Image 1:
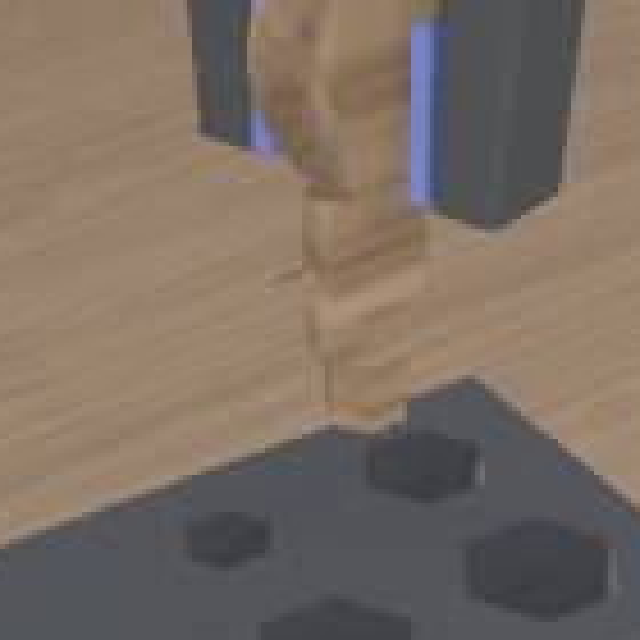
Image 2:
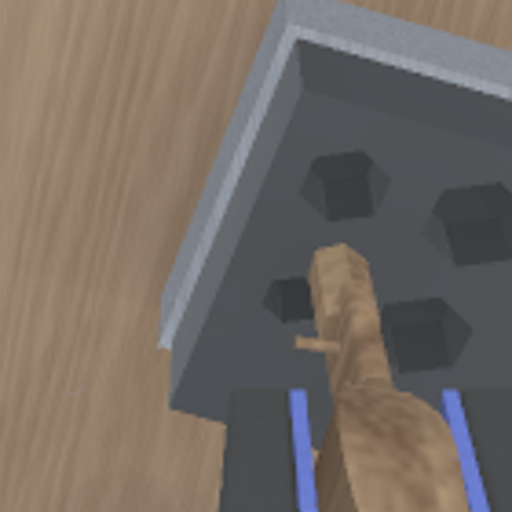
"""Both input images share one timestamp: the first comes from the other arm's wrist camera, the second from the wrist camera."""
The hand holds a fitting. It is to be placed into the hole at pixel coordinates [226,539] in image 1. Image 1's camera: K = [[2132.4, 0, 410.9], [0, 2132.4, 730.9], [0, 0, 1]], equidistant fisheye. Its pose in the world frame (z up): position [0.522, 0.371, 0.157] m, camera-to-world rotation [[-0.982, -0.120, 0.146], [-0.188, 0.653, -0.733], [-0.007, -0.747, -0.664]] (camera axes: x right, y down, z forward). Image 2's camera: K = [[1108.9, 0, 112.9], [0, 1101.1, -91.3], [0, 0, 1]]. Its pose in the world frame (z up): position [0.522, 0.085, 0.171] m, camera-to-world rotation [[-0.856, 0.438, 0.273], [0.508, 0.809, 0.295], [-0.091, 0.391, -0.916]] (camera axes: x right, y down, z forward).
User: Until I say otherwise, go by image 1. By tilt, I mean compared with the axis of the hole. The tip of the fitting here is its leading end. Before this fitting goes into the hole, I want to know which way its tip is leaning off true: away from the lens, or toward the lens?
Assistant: Away from the lens
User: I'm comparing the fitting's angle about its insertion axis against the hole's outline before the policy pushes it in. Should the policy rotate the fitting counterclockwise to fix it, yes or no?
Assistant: No.
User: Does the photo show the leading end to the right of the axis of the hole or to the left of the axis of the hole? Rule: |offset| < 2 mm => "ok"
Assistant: right
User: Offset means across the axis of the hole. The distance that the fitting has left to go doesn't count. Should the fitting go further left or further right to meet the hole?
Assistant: left
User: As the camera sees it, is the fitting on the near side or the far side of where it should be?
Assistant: the far side
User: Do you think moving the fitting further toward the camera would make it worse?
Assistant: No
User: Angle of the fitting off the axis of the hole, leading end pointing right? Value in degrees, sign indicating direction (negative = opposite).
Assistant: -1
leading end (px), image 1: [365, 410]
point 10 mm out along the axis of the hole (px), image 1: [220, 457]
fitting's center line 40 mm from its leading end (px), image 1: [368, 54]
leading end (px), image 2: [336, 265]
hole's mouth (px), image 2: [293, 299]
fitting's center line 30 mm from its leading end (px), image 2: [370, 434]
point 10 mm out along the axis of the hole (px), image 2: [296, 346]
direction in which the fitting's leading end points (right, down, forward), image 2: [0.05, -0.40, 0.91]
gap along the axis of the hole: 9.7 mm
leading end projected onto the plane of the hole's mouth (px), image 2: [330, 222]
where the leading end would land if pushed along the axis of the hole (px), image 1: [367, 488]
